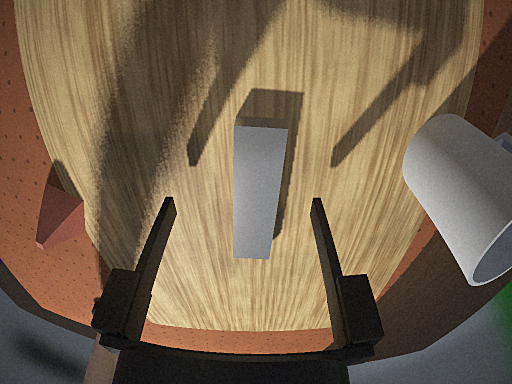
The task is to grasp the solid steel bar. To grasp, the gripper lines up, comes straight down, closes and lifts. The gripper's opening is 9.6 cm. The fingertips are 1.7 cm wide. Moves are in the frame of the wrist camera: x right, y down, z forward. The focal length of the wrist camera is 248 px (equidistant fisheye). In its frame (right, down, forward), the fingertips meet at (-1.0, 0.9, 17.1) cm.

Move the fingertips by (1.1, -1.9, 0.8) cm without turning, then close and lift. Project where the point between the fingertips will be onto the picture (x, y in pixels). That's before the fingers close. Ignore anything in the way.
(257, 179)

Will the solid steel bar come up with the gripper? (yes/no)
yes

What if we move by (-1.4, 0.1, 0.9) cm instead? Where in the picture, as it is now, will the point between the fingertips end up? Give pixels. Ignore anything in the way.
(224, 205)

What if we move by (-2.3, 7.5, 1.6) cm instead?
(215, 296)

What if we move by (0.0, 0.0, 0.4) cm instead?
(242, 204)

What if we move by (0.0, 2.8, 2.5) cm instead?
(244, 238)
